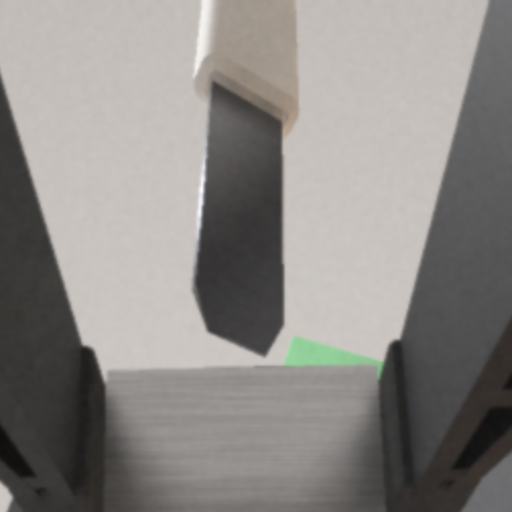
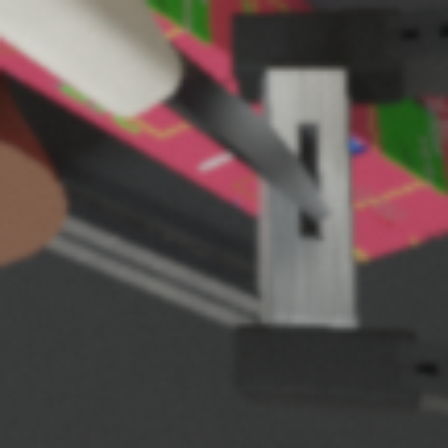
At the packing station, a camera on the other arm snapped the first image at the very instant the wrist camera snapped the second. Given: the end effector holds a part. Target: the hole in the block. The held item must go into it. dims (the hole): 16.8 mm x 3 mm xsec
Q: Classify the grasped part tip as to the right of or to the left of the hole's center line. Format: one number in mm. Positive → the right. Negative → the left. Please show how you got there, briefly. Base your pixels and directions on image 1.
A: Tip at [237, 343], hole at [254, 384]
Gap along the axis ≈ 6.4 mm
Pushed straight in, it lands at [238, 385]
Its miss has a component of 15.8 px to the left
Scale that way ≈ 7.03 px/mm
Offset = 15.8 / 7.03 = 2.2 mm
Final answer: -2.2
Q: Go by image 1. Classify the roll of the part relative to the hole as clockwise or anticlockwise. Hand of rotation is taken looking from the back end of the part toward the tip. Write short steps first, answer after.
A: Across its tip, its midline runs from [208, 330] to [266, 356]
Matched to the hole, that would run from [205, 343] to [270, 344]
So it's rolled about 28° anticlockwise
Final answer: Anticlockwise
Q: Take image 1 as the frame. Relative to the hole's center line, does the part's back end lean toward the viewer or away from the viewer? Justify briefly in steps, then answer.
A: Tip at [237, 343]
50 mm back along its center line: [244, 154]
If it were straight, that would be at [232, 53]
The difference has a component of 85.4 px away from the viewer
At about 5.09 px/mm, that's 85.4 / 5.09 = 16.8 mm
Its back end leans asin(16.8 / 50) = 20° that way, so its tip points toward the viewer
Final answer: Away
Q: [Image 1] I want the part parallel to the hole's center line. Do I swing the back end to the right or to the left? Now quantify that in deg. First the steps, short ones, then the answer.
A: Tip at [237, 343]
50 mm back along its center line: [244, 154]
If it were straight, that would be at [232, 53]
The difference has a component of 10.2 px to the right
At about 5.97 px/mm, that's 10.2 / 5.97 = 1.7 mm
Its back end leans asin(1.7 / 50) = 2° that way, so its tip points to the left
Final answer: Left, 2°
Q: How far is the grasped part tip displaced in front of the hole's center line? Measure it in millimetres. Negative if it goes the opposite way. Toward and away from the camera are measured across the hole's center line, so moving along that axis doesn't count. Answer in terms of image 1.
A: 0.0
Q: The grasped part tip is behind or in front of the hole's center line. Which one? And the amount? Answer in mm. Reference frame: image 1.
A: 0.0 mm
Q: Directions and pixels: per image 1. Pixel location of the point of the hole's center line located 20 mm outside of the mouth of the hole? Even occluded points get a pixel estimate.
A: [251, 259]
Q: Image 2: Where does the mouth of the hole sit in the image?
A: [309, 179]
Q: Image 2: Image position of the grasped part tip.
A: [312, 186]
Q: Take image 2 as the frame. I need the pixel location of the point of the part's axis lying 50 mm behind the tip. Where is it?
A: [177, 79]
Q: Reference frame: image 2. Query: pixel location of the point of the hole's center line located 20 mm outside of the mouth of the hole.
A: [318, 147]
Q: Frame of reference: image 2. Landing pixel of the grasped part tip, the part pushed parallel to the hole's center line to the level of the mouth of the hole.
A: [309, 195]
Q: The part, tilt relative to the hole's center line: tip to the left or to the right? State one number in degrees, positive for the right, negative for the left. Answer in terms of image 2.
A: +19
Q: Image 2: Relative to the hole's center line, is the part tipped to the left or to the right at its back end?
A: Left
